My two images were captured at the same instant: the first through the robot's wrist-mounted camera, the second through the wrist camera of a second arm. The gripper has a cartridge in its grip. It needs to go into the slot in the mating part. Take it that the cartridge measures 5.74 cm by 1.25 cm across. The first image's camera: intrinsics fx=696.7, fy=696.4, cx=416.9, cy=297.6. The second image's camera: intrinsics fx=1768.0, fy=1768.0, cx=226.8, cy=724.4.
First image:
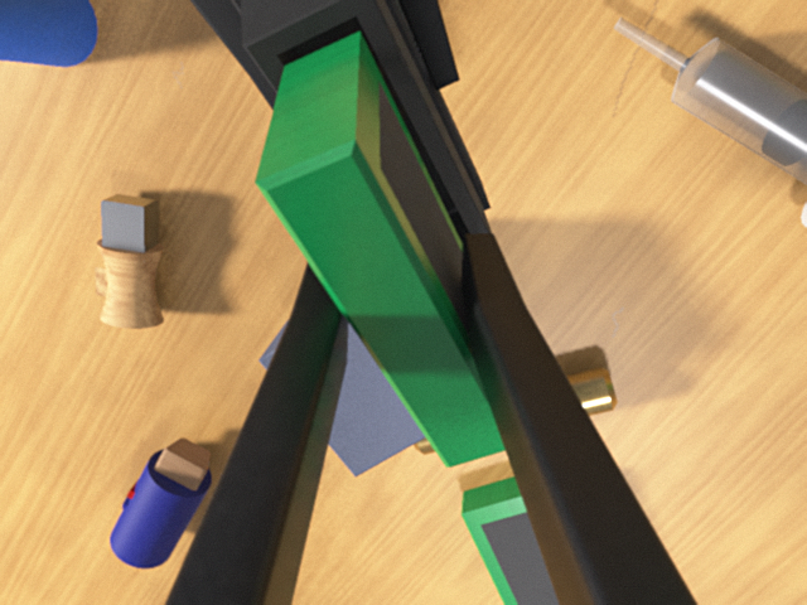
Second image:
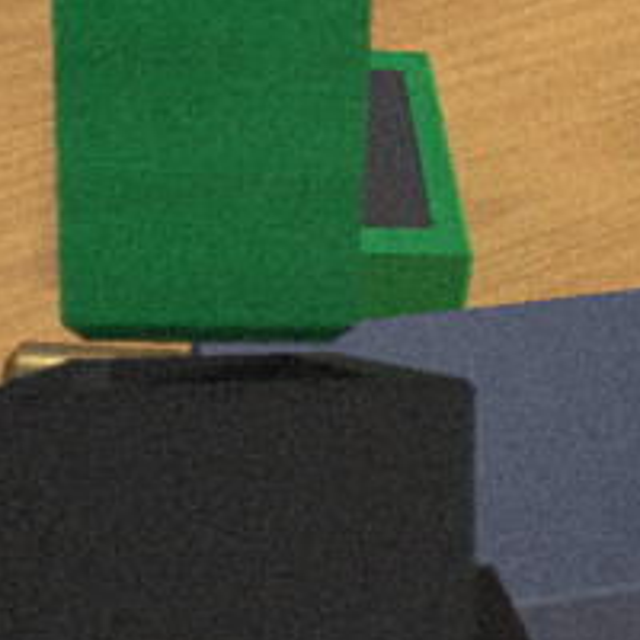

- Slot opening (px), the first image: [394, 167]
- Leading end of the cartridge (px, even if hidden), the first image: [401, 198]
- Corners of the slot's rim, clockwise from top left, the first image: [276, 55], [356, 15], [477, 248], [419, 271]
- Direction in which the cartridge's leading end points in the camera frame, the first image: [-0.05, -0.63, 0.77]
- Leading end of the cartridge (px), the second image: [200, 219]
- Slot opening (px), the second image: [205, 365]
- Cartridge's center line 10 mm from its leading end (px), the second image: [201, 30]
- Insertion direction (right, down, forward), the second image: [0.03, 0.97, 0.22]
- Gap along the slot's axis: 8.2 mm
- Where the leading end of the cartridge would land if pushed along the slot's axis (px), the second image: [204, 365]
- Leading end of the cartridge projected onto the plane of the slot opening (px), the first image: [394, 167]
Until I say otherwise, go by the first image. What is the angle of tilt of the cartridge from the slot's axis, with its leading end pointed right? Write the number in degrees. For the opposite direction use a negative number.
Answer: 5.2
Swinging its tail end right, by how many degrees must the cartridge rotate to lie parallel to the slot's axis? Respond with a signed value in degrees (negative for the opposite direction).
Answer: 5.2
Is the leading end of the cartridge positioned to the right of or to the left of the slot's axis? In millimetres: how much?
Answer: 0.0 mm
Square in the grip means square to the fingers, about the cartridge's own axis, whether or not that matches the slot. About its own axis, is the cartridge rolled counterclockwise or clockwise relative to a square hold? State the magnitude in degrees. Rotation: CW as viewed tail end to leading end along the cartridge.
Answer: 22.7° counterclockwise
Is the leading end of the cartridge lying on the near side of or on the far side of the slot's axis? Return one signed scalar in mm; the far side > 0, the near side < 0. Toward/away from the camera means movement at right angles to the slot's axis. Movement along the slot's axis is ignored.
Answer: -0.1
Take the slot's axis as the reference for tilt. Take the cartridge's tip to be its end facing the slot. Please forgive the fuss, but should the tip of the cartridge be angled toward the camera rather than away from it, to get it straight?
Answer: Yes
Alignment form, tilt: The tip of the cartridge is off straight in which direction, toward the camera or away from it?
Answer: The tip is off straight by 12.9° away from the camera.
